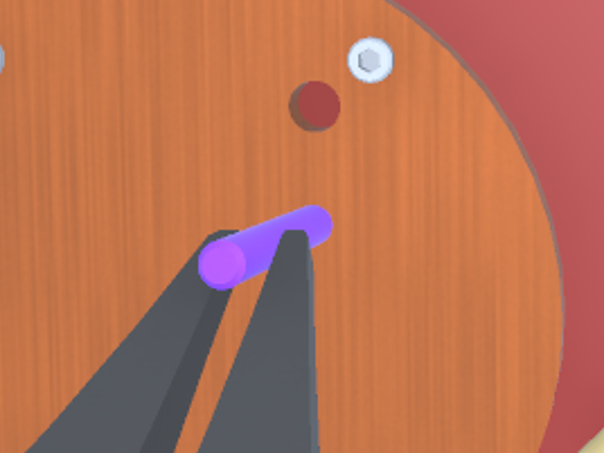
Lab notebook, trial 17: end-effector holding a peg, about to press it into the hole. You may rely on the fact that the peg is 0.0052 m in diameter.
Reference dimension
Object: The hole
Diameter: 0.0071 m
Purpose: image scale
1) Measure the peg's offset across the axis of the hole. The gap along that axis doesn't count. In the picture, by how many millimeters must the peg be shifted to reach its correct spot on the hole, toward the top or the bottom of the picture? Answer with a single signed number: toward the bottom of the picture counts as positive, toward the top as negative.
-14.0 mm
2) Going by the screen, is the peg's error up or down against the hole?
The error is down on the screen.
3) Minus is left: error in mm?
2.7 mm
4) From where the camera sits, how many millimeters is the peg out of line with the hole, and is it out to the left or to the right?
2.7 mm, to the right
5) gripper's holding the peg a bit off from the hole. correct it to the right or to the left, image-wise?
to the left
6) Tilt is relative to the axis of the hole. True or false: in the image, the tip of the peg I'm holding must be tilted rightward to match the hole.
False
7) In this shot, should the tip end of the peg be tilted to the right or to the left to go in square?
It should be tilted to the left.
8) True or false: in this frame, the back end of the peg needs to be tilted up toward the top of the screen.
False
